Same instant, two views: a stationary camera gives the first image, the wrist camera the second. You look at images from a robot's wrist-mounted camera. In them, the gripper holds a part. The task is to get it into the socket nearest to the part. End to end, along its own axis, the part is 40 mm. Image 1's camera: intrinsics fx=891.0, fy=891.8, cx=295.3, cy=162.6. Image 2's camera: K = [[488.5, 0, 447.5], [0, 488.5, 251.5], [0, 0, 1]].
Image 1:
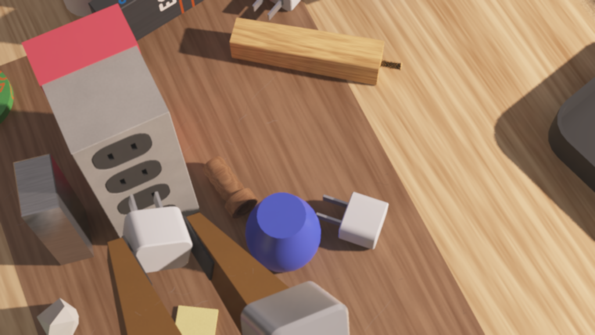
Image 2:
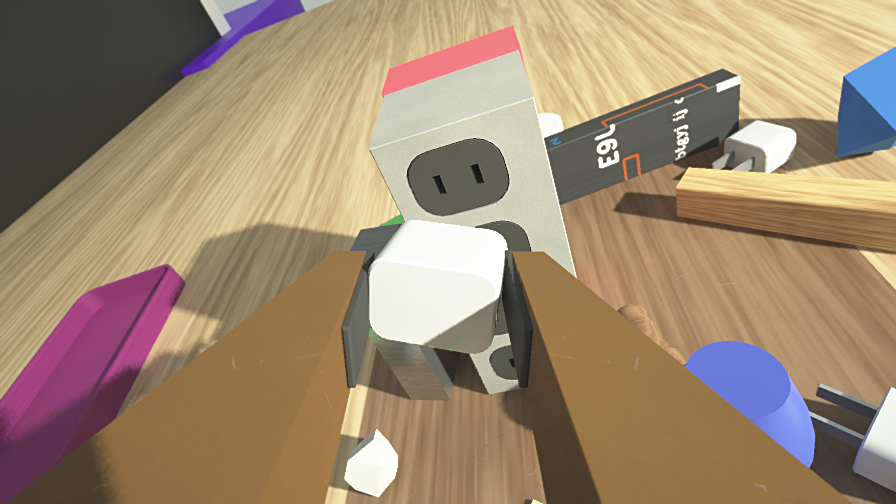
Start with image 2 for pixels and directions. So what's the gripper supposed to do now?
Swing the part's back end 10 degrees right and 15 degrees away from the camera, pivoting on its leading end. Twist it 21 degrees counterclockwise, as seen from its back end. Move the part 0.7 mm left and 2.1 mm toward the camera. Then guide it straight in.
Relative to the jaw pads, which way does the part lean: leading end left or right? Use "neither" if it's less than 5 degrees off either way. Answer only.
Right
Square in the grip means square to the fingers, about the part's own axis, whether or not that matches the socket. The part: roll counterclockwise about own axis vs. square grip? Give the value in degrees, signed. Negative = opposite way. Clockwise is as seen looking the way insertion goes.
-4
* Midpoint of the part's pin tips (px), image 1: [143, 196]
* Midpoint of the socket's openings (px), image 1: [122, 152]
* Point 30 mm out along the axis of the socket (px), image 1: [144, 201]
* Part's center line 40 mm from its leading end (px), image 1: [162, 257]
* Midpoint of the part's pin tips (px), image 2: [461, 235]
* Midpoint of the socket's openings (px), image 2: [458, 179]
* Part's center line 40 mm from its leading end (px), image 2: [430, 308]
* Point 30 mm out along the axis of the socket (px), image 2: [458, 237]
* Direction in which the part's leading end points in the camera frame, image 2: [0.18, -0.41, 0.89]
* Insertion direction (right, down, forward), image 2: [0.01, -0.63, 0.77]
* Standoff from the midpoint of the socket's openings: 26.5 mm
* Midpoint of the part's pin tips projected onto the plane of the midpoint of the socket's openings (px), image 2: [460, 185]
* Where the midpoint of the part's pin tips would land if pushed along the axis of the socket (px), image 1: [123, 153]
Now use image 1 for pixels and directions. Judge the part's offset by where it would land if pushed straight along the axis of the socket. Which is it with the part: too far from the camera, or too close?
Too far from the camera, 2.2 mm.
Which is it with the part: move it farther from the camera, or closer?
Move it closer to the camera, 2.2 mm.
